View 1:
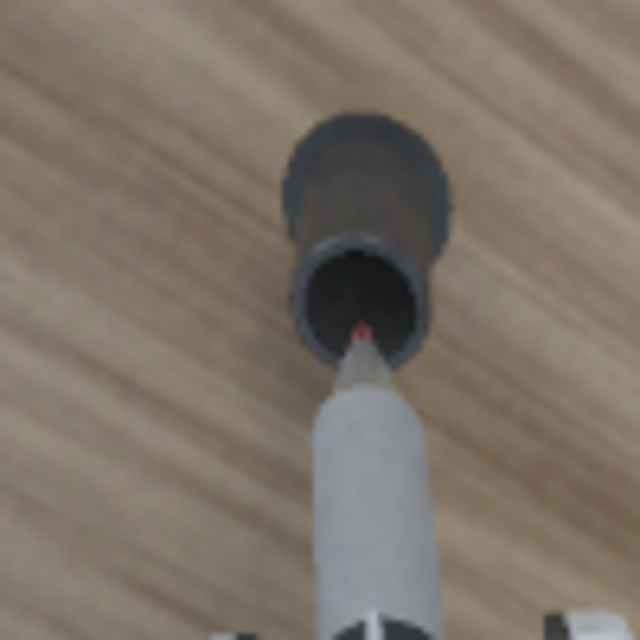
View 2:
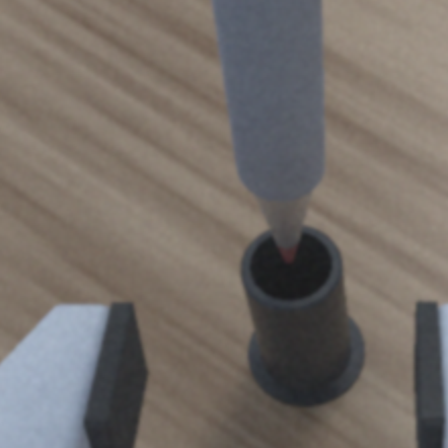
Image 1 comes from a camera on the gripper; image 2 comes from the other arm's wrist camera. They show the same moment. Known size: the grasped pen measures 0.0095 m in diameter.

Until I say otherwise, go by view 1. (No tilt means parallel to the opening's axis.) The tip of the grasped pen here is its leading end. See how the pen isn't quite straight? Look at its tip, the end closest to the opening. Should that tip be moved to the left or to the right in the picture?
Right
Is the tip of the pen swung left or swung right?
It's swung left.
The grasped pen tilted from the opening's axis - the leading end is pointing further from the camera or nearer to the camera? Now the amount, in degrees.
1° nearer
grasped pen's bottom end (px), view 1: [361, 328]
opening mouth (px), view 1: [360, 308]
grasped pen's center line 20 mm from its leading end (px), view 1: [368, 443]
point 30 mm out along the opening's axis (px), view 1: [350, 473]
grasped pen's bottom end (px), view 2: [288, 259]
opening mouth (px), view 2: [291, 265]
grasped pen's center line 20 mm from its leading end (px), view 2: [280, 162]
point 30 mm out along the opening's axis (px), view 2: [262, 103]
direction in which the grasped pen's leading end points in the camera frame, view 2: [-0.06, 0.39, 0.92]
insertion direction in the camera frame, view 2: [0.00, 0.42, 0.91]
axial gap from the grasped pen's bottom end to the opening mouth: 2 mm
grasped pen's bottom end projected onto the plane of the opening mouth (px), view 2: [290, 270]
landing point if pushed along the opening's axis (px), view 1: [361, 316]
